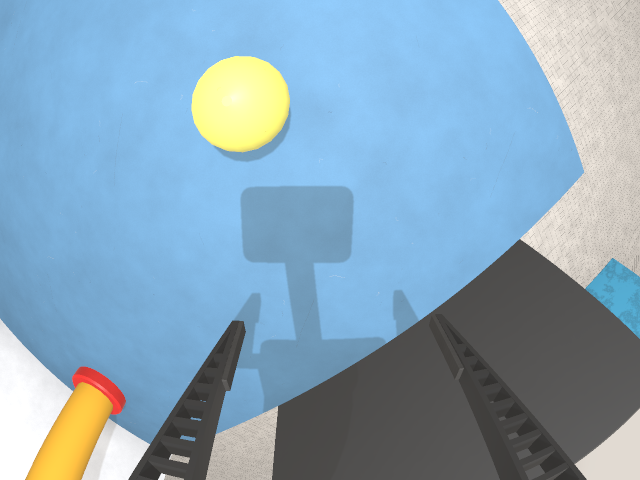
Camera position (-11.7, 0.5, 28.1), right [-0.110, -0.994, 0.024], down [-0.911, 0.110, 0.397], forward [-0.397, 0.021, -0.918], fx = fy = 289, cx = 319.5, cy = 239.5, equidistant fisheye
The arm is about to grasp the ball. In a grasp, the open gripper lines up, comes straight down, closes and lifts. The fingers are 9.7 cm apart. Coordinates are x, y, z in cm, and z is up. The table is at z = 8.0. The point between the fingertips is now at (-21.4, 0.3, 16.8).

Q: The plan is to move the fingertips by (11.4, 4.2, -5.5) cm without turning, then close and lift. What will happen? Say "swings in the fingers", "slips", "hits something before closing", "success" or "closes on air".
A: success

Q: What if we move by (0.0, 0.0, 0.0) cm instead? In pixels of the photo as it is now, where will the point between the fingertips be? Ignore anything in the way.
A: (339, 325)

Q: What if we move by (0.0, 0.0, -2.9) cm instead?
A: (335, 294)
